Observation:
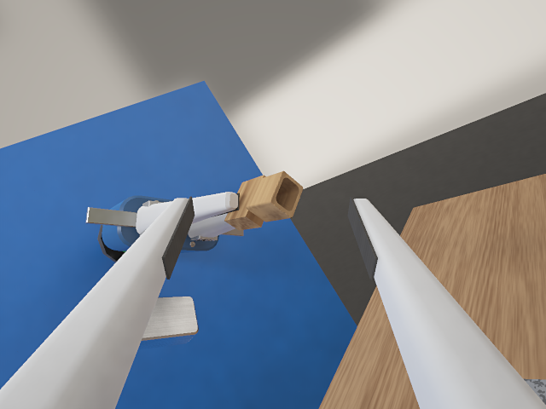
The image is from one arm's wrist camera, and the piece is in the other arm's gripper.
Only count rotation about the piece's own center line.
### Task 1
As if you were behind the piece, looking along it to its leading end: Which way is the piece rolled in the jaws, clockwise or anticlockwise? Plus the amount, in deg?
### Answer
Anticlockwise, 25°

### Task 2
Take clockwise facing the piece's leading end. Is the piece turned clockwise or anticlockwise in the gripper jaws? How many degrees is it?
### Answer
Clockwise, 25°
